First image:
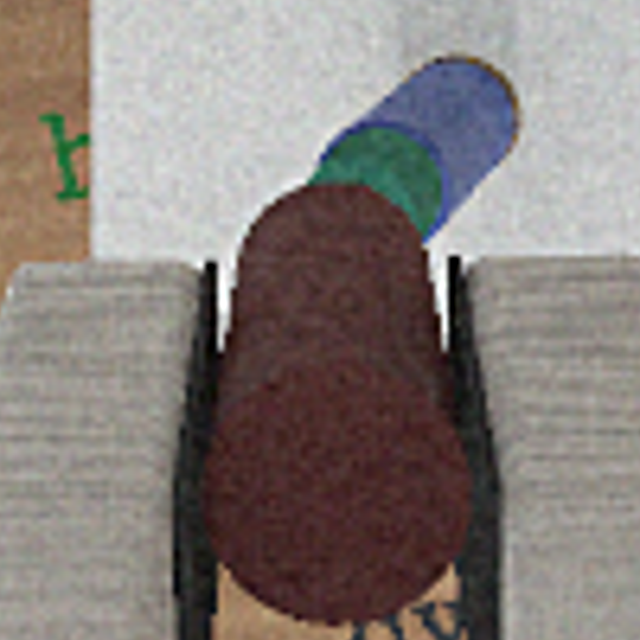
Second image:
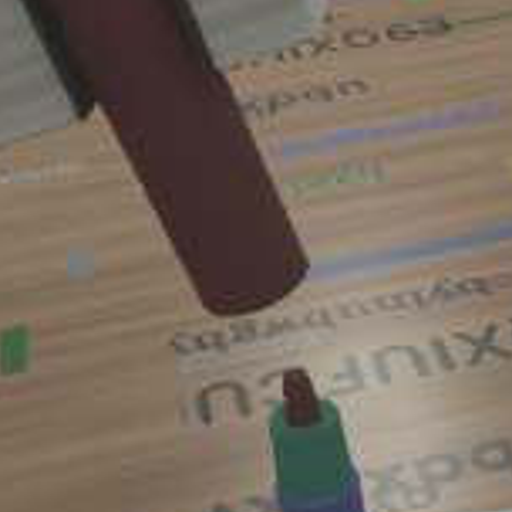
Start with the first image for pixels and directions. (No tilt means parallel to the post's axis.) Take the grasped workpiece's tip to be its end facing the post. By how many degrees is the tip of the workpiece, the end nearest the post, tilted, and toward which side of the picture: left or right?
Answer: 13° to the left

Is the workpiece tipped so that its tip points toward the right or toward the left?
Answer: Its tip points toward the left.

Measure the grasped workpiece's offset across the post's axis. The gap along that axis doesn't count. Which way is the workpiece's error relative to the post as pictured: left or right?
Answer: Right
